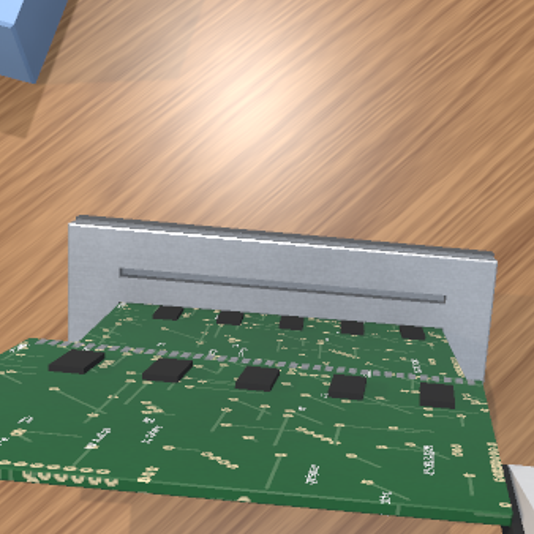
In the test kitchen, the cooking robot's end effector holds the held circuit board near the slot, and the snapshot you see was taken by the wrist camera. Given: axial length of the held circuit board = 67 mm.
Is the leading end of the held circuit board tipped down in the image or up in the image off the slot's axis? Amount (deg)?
1° down
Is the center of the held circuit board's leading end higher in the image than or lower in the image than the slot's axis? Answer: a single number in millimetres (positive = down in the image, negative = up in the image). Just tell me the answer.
0.8
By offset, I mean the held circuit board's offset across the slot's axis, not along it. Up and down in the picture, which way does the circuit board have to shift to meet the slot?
Up
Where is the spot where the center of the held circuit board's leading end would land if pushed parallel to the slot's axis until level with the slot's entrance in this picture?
[278, 289]
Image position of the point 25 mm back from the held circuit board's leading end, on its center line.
[233, 399]
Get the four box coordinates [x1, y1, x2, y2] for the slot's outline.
[123, 268, 441, 303]
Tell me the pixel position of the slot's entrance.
[284, 286]
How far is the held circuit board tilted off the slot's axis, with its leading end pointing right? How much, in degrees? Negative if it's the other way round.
4
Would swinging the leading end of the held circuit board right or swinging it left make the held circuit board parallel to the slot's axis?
left
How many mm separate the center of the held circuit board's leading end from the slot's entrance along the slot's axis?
Can't tell exactly when looking along the axis: about 70 to 98 mm. A side view would help.
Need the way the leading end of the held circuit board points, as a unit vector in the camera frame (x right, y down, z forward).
[0.00, -0.29, 0.96]
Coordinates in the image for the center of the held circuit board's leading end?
[257, 363]
